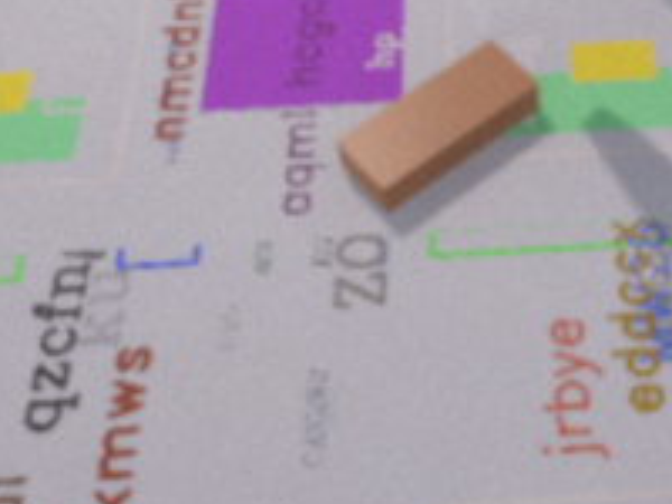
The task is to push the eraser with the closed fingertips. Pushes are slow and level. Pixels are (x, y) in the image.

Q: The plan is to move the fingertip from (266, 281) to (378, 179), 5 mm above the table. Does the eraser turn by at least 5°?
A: No
